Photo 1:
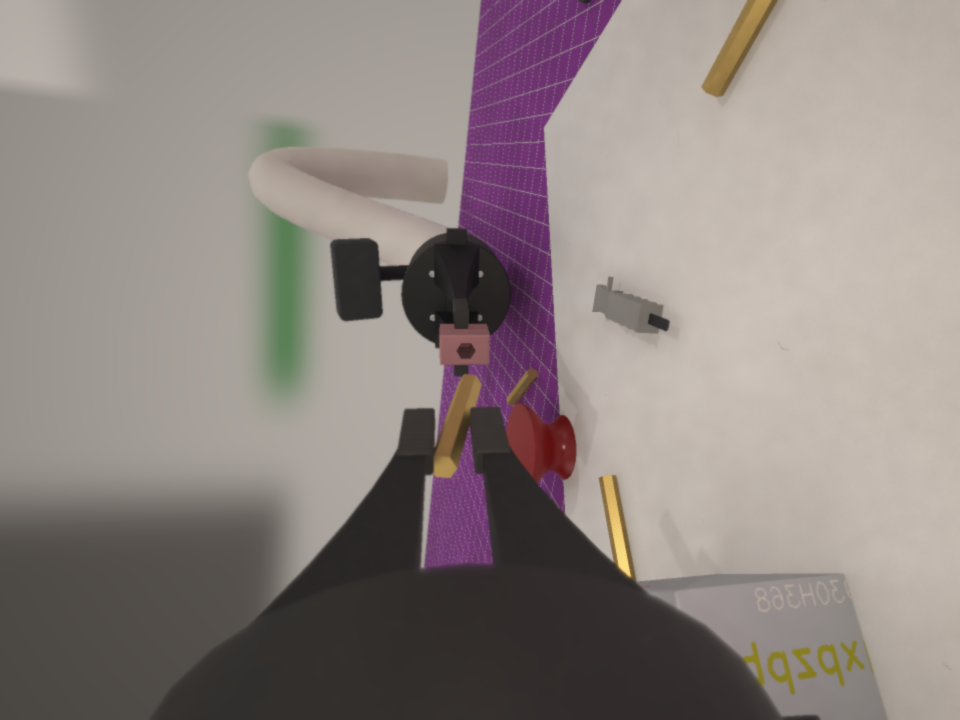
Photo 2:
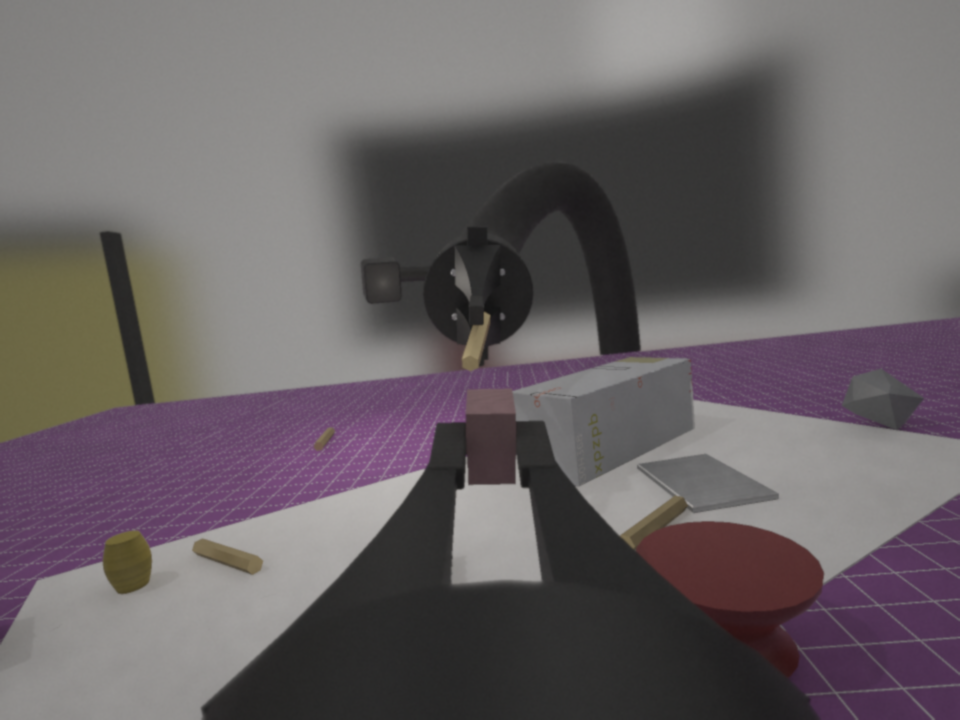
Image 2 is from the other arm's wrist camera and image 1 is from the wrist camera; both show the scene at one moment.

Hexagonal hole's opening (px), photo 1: (466, 350)
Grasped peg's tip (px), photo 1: (470, 383)
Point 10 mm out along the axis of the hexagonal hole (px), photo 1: (466, 357)
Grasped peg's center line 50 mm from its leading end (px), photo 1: (444, 461)
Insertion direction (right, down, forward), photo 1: [-0.06, -0.33, 0.94]
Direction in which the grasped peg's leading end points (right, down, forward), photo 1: [0.14, -0.44, 0.89]
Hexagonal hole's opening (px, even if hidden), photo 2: (490, 422)
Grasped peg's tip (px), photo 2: (470, 363)
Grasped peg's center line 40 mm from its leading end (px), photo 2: (480, 328)
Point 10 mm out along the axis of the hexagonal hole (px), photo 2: (490, 411)
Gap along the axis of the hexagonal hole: 68.6 mm
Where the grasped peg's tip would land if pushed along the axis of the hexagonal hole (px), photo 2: (466, 420)
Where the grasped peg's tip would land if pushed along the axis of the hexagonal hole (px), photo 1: (463, 334)
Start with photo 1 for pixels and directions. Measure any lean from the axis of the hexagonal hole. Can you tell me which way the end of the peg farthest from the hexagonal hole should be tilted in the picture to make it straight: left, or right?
Right
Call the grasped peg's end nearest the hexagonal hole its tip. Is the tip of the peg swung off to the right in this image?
Yes.
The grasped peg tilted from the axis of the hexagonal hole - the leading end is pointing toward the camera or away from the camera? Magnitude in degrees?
Toward, 6°
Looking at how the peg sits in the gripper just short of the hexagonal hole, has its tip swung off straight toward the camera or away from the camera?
Its tip has swung 6° toward the camera.
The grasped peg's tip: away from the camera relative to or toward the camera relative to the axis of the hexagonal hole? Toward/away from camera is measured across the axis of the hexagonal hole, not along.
Toward
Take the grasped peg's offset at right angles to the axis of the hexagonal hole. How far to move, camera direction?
9.0 mm away from the camera.
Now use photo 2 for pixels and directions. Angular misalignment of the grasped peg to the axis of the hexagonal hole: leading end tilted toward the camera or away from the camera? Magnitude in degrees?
Away, 12°
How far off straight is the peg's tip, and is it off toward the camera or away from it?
12°, away from the camera
